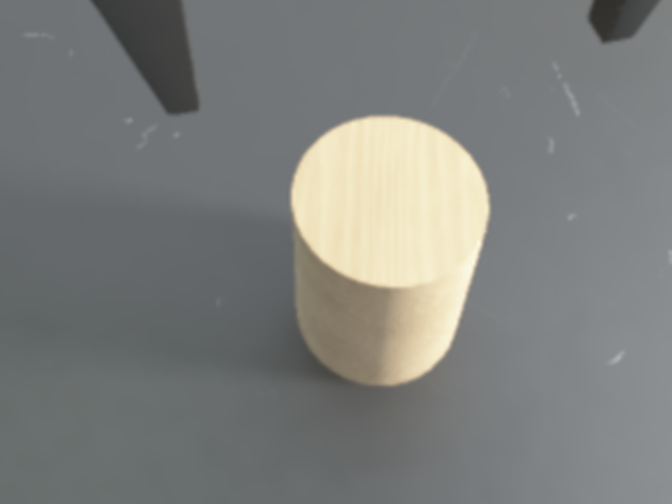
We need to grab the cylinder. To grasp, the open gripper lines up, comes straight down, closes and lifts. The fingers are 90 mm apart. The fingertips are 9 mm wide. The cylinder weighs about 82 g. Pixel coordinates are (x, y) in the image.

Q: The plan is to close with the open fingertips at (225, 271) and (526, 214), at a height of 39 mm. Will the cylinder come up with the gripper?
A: Yes
